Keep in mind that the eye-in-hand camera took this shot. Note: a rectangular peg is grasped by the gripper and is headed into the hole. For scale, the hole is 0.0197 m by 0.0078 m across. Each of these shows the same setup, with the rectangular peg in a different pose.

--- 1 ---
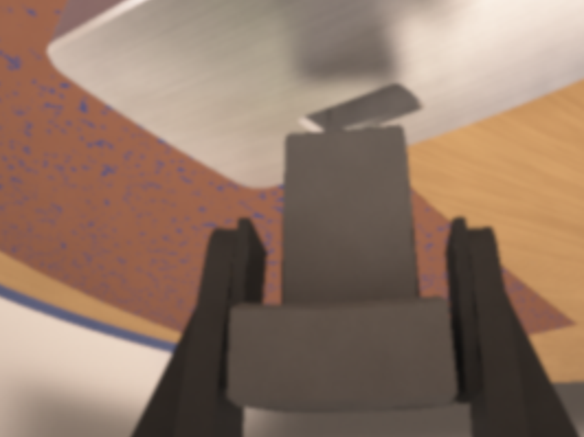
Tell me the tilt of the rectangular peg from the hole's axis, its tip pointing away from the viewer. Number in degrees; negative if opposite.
-3
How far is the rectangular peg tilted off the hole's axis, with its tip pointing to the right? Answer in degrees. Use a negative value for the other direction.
-2
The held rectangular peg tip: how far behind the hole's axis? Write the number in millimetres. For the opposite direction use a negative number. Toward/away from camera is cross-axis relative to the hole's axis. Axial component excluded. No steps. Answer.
-3
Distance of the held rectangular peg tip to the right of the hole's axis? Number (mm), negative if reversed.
-2
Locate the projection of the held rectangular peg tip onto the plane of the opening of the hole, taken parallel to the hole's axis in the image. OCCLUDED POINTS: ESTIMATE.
(347, 104)

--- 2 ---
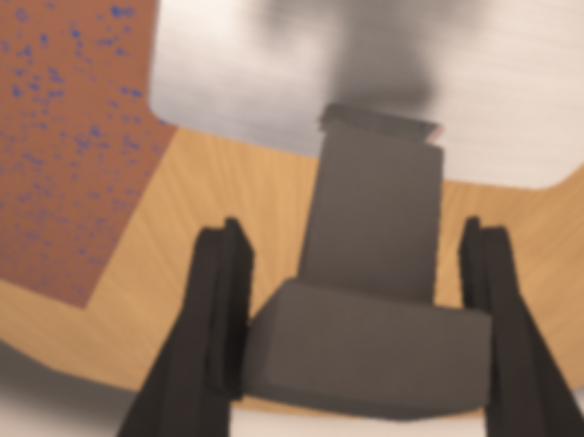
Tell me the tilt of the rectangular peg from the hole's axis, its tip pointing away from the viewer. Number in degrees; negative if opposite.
+1
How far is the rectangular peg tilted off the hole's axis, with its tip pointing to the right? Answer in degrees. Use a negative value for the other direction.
+6
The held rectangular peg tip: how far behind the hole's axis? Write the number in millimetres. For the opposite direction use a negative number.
-2
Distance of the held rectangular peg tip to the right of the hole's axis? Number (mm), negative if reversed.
+1
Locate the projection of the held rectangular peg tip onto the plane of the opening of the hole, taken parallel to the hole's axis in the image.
(384, 122)
